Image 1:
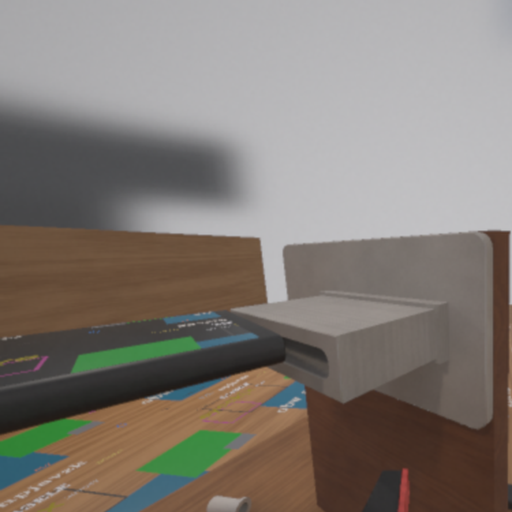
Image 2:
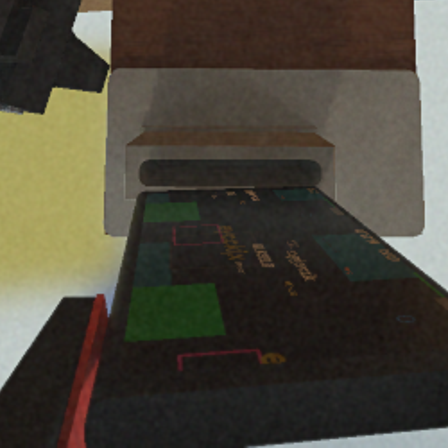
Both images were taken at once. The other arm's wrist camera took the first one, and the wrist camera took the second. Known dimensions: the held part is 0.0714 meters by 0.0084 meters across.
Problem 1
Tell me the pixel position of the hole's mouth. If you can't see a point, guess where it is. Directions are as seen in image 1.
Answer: (274, 346)
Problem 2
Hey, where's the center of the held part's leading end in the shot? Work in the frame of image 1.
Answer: (248, 330)
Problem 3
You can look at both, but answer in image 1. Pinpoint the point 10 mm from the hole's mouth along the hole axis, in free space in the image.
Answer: (246, 354)
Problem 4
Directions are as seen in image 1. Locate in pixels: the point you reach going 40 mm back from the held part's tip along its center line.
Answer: (81, 360)
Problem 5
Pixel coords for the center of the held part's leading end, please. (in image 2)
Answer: (230, 199)
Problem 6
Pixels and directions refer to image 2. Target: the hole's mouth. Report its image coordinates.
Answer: (230, 173)
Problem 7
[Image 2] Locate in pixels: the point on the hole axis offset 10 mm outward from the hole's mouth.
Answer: (231, 178)
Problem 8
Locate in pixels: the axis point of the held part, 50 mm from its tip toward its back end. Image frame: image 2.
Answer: (252, 245)
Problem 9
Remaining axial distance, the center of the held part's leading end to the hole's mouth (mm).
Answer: 8 mm
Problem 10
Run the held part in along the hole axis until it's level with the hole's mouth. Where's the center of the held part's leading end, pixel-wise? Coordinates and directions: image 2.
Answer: (230, 194)
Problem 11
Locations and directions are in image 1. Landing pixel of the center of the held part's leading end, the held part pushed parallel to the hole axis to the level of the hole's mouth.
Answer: (272, 326)
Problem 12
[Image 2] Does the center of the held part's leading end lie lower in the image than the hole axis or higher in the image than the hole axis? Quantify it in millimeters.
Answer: Lower, 8 mm
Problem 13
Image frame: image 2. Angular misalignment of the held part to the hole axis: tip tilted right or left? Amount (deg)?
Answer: Left, 6°
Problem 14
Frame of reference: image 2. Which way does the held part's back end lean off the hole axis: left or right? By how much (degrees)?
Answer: Right, 6°
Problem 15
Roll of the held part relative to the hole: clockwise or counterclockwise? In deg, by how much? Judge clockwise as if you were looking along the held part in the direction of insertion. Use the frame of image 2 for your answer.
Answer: 0°
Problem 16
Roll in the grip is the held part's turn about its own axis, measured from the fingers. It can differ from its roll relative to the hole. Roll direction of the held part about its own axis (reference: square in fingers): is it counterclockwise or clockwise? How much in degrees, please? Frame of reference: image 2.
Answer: 0°
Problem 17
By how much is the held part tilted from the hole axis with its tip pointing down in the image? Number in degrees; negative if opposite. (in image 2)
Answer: -1
